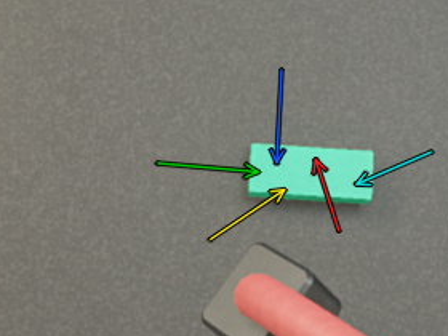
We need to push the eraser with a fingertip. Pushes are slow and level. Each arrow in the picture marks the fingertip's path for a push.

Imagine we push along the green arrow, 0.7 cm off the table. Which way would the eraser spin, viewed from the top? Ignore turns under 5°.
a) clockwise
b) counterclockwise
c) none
c
